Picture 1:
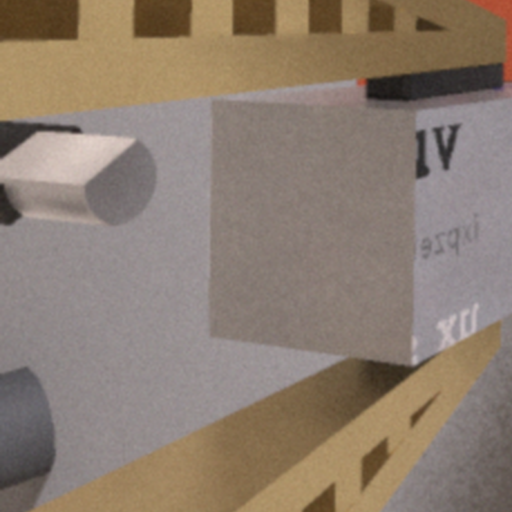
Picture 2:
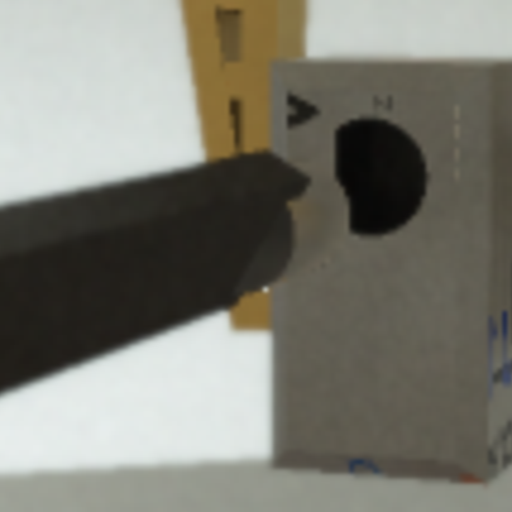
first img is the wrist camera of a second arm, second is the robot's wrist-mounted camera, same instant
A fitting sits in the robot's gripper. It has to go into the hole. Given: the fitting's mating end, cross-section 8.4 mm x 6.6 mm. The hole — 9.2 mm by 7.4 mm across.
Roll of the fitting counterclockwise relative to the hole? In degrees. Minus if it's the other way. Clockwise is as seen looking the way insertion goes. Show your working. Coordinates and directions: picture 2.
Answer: Across its tip, its midline runs from [262, 191] to [331, 238]
Matched to the hole, that would run from [256, 213] to [337, 216]
So it's rolled about 31° clockwise
Answer: -31
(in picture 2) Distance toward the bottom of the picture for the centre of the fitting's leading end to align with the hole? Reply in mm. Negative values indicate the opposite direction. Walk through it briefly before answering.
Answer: Tip at [296, 215], hole at [369, 177]
Gap along the axis ≈ 18.2 mm
Pushed straight in, it lands at [370, 194]
Its miss has a component of 16.7 px toward the bottom of the picture
Scale that way ≈ 12.44 px/mm
Offset = 16.7 / 12.44 = 1.3 mm
Answer: -1.3
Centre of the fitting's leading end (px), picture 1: [122, 181]
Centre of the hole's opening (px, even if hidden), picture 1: [271, 197]
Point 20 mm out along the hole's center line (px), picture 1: [94, 180]
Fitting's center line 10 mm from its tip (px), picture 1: [42, 173]
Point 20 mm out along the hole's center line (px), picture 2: [287, 198]
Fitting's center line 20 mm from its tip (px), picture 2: [195, 245]
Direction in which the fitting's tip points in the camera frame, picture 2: [0.31, -0.04, 0.95]
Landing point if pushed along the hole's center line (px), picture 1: [282, 195]
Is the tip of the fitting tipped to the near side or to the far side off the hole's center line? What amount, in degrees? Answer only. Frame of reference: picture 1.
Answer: 0°
